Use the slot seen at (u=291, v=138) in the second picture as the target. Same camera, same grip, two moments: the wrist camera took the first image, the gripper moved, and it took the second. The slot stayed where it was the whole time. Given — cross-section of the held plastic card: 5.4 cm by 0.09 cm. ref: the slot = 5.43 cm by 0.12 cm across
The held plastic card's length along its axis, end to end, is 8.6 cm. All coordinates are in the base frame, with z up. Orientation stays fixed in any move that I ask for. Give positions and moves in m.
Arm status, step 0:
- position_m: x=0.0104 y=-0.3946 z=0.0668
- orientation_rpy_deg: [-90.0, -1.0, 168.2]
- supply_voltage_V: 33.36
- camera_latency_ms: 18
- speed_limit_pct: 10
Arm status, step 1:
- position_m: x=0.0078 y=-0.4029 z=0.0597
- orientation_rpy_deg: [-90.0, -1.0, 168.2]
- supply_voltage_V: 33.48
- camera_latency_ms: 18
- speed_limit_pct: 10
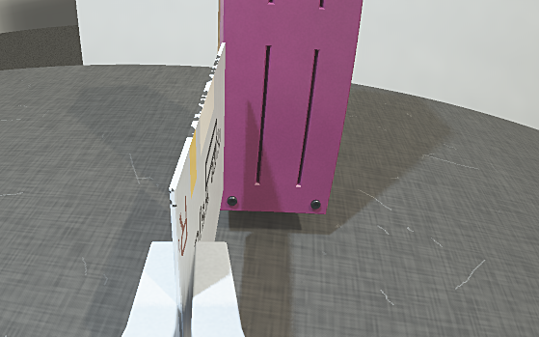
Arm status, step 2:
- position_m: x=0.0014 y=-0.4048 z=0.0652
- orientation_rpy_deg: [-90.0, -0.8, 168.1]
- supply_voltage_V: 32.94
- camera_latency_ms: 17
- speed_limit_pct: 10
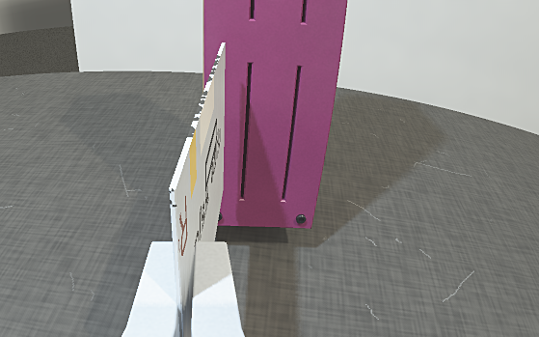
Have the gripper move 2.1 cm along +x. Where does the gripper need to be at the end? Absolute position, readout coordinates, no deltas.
x=0.0224 y=-0.4048 z=0.0652
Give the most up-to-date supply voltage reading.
32.94 V
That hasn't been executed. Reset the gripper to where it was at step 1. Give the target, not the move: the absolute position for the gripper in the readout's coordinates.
x=0.0078 y=-0.4029 z=0.0597
